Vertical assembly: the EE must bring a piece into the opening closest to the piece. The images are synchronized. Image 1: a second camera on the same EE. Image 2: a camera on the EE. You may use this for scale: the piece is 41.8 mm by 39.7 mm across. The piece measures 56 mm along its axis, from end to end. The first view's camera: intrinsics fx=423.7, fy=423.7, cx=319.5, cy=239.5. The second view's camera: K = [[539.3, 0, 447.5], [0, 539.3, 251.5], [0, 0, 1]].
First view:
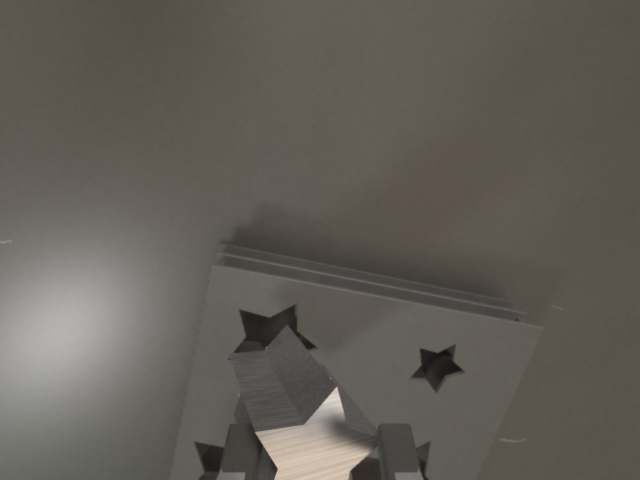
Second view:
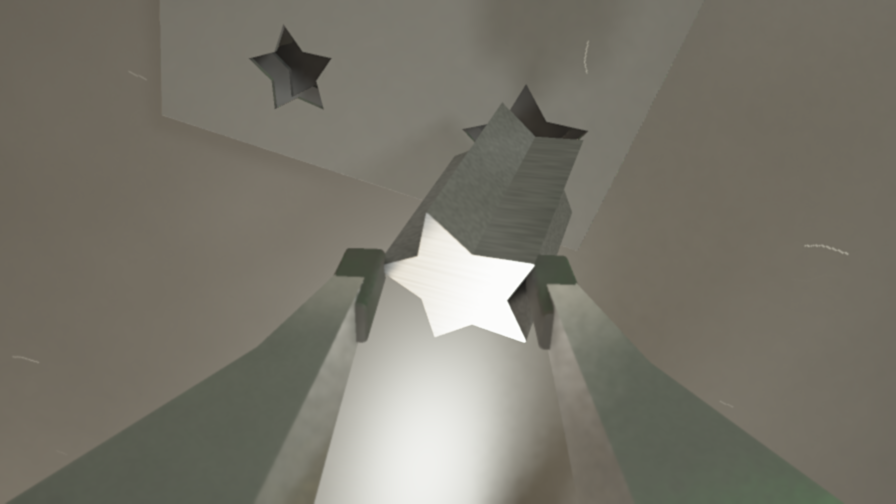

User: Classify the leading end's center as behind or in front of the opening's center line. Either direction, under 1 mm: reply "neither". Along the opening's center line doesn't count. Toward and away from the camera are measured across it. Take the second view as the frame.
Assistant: In front
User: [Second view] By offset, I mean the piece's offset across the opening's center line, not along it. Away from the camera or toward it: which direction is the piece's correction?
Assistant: Away from the camera.
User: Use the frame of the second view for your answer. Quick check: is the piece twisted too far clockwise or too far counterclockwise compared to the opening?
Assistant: counterclockwise
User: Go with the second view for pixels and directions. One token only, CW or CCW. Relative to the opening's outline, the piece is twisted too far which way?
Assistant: CCW
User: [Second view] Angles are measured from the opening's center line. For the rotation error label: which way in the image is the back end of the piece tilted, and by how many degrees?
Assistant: Left, 13°
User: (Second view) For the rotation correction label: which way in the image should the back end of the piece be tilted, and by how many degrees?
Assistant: Right, 13°
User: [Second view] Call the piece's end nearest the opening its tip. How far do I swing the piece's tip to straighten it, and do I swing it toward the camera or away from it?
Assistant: 10°, away from the camera
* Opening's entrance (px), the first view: [272, 341]
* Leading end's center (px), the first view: [274, 375]
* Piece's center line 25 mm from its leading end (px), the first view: [290, 405]
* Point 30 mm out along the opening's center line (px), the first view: [273, 381]
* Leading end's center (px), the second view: [520, 167]
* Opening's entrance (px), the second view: [523, 149]
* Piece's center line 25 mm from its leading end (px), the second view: [496, 213]
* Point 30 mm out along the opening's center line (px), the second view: [520, 185]
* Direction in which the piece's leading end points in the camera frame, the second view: [0.36, -0.62, 0.69]
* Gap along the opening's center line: 22 mm
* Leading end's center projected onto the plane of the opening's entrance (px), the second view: [523, 142]
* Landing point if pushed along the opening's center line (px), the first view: [273, 346]
